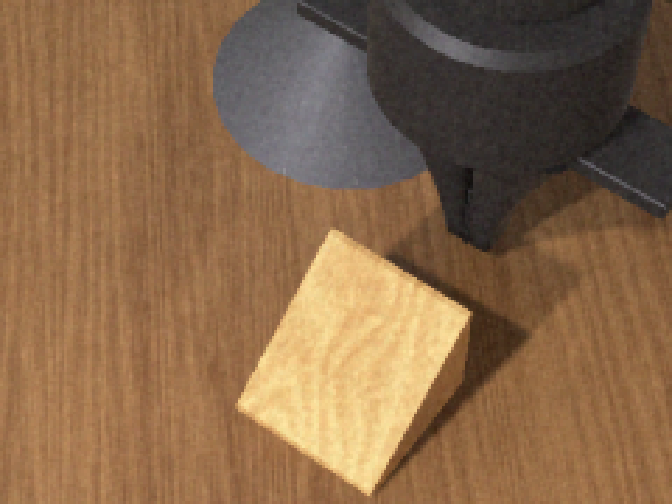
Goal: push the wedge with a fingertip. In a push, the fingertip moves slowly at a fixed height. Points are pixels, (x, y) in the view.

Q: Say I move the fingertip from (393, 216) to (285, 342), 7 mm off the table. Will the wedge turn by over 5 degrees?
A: Yes
